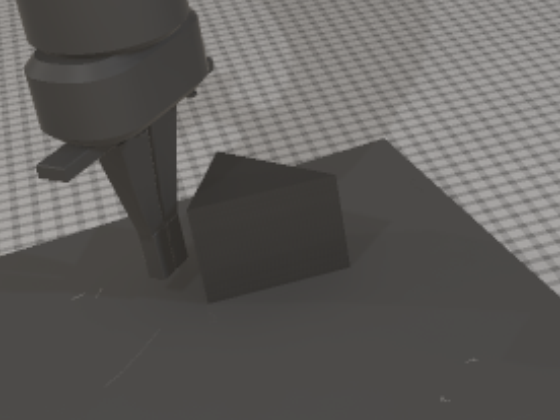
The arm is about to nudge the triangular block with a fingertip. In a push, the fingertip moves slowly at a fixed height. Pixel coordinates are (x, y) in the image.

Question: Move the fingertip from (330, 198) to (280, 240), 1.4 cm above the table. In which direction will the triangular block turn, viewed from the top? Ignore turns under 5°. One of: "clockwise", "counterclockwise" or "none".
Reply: clockwise
